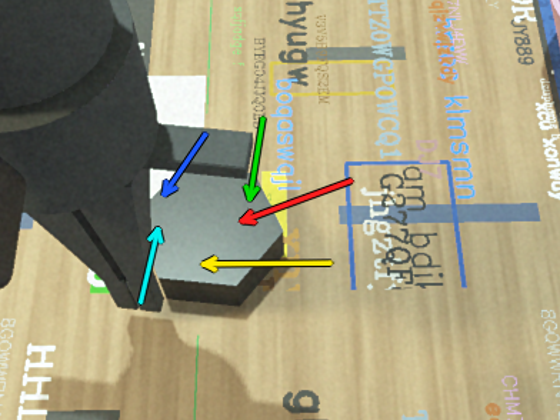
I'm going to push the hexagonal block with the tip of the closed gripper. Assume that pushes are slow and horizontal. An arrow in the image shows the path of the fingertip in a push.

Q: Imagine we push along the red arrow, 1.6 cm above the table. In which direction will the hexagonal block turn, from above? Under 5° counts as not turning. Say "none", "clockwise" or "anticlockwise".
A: none
